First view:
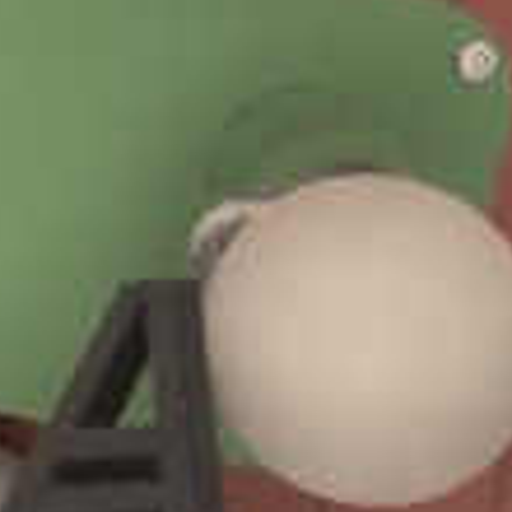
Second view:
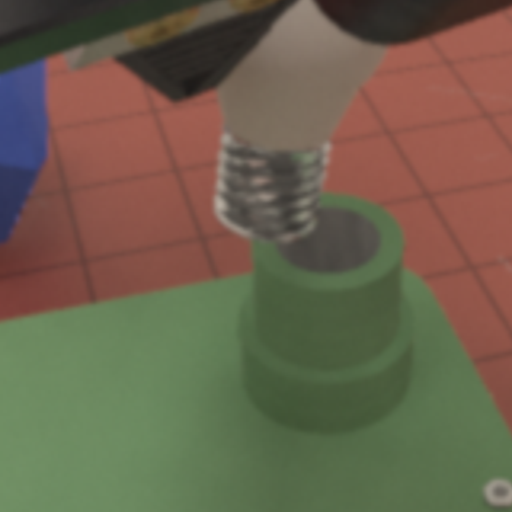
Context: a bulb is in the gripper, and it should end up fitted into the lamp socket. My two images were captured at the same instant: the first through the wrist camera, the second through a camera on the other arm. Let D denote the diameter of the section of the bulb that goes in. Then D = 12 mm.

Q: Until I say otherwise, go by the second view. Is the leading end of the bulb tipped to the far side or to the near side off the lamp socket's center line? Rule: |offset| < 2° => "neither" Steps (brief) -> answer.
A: Leading end at [265, 215]
20 mm back along its center line: [287, 55]
If it were straight, that would be at [261, 63]
The difference has a component of 9.5 px to the far side
At about 4.98 px/mm, that's 9.5 / 4.98 = 1.9 mm
Its rear end leans asin(1.9 / 20) = 5° that way, so its leading end points to the near side
=> Near side
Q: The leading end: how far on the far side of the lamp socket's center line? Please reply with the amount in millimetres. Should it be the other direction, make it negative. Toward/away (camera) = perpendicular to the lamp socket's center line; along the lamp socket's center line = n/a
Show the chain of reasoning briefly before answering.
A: The second view: leading end at [265, 215], lamp socket at [327, 238]
The first view: leading end at [256, 254], lamp socket at [344, 231]
Let g be the gap along the axis, d the offset away from the second view's camera, and s the offset to the right in the second view
s ≈ -7.2 mm
In the second view it looks 2.6 mm out along the axis: 0.77 g + 0.63 d + 0.02 s = 2.6
In the first view it looks -6.7 mm across the axis (right is positive): 0.93 d + 0.36 s = -6.7
Solving: g = 7.2 mm, d = -4.4 mm
=> -4.4
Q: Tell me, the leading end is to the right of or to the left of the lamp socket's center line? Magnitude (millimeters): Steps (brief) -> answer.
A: Leading end at [265, 215], lamp socket at [327, 238]
Gap along the axis ≈ 7.1 mm
Pushed straight in, it lands at [266, 263]
Its miss has a component of 61.2 px left
Scale that way ≈ 8.52 px/mm
Offset = 61.2 / 8.52 = 7.2 mm
=> Left, 7.2 mm
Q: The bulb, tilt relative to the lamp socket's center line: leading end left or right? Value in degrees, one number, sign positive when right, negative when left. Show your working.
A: Leading end at [265, 215]
20 mm back along its center line: [287, 55]
If it were straight, that would be at [261, 63]
The difference has a component of 26.2 px right
At about 9.64 px/mm, that's 26.2 / 9.64 = 2.7 mm
Its rear end leans asin(2.7 / 20) = 8° that way, so its leading end points left
=> -8
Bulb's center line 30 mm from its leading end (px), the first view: [396, 360]
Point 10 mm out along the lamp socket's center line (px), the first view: [366, 257]
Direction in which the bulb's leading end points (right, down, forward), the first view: [-0.08, -0.16, 0.98]
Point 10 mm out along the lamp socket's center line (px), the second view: [328, 171]
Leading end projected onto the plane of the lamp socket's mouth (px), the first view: [247, 236]
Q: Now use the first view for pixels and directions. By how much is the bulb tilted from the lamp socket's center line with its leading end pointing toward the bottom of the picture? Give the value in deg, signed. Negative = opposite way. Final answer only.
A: +1
